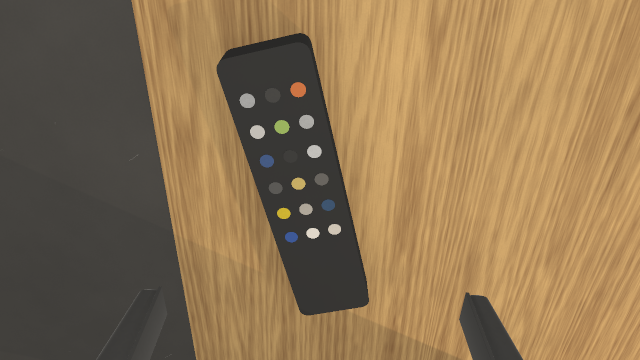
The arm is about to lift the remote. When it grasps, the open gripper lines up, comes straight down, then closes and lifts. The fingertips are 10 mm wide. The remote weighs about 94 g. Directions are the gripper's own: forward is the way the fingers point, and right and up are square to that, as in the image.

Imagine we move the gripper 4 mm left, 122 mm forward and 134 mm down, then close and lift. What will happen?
The fingers miss it, and close on air.
